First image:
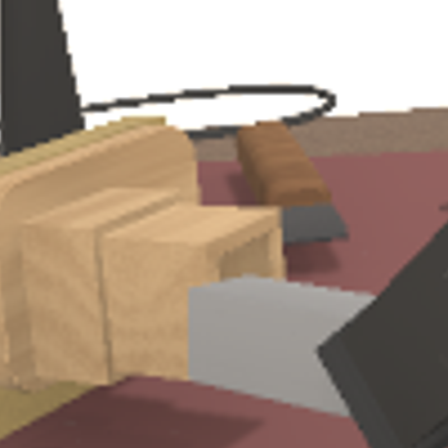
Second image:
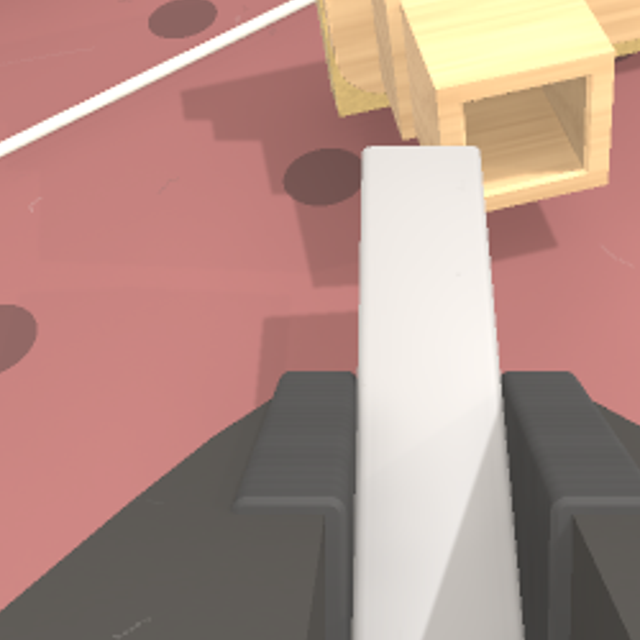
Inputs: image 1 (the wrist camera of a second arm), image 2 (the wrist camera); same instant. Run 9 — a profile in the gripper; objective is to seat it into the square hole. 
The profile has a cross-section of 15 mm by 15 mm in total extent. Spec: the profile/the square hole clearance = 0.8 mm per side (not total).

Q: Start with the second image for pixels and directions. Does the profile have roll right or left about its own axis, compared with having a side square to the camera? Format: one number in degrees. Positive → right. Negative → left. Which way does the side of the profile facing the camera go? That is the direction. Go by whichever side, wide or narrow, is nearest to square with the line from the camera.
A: 2.5
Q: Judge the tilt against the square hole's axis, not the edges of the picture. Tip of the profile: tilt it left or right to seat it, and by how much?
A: Left by 11.7°
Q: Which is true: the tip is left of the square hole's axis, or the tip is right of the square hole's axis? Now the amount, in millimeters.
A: 16 mm left
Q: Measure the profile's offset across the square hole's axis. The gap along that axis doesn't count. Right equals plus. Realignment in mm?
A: 16 mm
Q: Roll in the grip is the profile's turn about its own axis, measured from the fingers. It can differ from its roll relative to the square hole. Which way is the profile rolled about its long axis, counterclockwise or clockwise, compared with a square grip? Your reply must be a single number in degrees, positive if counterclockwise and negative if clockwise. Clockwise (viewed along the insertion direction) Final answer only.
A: 0.2
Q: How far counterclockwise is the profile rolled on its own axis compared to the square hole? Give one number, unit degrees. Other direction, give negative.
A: -5.8
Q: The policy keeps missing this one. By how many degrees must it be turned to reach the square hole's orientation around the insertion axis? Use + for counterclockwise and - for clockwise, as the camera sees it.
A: 5.8°
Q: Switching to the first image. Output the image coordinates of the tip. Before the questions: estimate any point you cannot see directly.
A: (221, 327)
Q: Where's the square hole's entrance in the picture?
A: (249, 294)
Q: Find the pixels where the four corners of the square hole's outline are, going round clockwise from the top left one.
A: (219, 259), (270, 234), (278, 327), (228, 357)
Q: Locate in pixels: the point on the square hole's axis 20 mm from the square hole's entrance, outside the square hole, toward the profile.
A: (356, 304)
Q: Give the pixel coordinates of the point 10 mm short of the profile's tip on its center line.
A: (268, 336)
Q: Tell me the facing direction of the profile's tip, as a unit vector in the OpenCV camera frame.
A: [-0.68, -0.12, 0.72]
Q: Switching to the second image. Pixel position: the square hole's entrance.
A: (527, 140)
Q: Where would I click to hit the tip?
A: (420, 189)
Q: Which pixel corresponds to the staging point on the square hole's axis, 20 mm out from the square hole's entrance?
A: (576, 243)
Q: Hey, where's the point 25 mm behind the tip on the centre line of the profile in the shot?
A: (425, 339)
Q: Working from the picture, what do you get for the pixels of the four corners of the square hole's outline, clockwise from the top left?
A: (464, 105), (588, 78), (584, 171), (470, 197)
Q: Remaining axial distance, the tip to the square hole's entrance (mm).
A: 4 mm
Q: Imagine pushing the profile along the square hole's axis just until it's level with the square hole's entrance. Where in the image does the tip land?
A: (412, 168)
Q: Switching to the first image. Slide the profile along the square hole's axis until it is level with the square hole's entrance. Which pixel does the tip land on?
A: (199, 325)
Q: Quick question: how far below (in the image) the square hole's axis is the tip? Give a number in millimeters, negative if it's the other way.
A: 6
